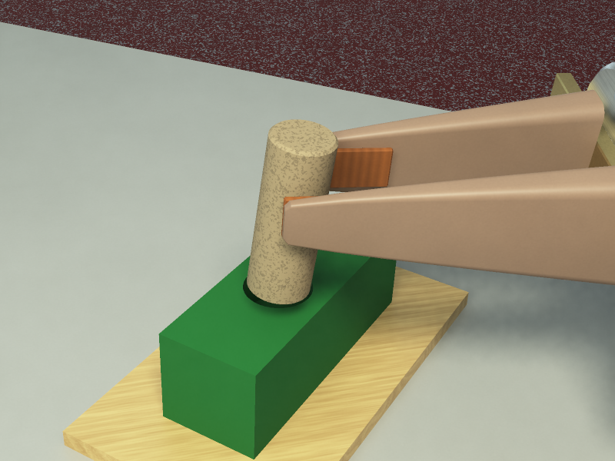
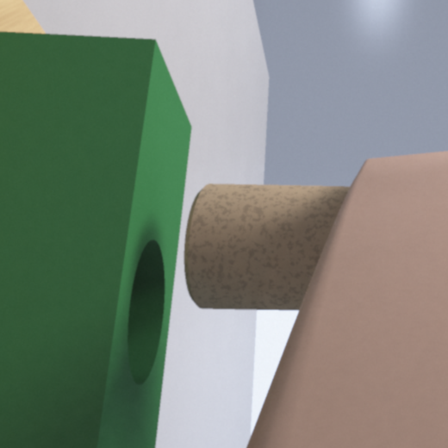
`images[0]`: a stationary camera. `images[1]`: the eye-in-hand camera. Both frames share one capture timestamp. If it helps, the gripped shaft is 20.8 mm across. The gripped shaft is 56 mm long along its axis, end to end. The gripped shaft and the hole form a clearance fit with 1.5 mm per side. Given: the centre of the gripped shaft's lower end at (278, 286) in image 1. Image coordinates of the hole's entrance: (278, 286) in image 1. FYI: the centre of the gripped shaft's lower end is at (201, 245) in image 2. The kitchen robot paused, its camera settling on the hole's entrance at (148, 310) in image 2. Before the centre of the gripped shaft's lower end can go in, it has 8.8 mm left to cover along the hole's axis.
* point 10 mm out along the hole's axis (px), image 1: (278, 262)
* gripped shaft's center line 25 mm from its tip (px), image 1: (288, 223)
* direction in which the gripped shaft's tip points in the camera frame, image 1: [-0.15, 0.81, 0.56]
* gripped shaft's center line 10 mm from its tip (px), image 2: (261, 246)
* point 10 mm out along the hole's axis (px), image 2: (208, 310)
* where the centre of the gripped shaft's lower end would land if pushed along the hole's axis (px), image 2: (147, 244)
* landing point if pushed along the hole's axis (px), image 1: (277, 307)

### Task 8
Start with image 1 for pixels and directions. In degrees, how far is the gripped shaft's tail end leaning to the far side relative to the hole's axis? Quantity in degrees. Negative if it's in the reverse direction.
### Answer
-2

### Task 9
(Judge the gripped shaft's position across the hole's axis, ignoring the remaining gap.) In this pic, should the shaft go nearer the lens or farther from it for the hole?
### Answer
Farther

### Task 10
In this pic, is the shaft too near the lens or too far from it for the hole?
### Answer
Too near

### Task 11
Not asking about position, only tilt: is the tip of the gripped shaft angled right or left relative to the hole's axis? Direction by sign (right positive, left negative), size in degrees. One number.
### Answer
-6
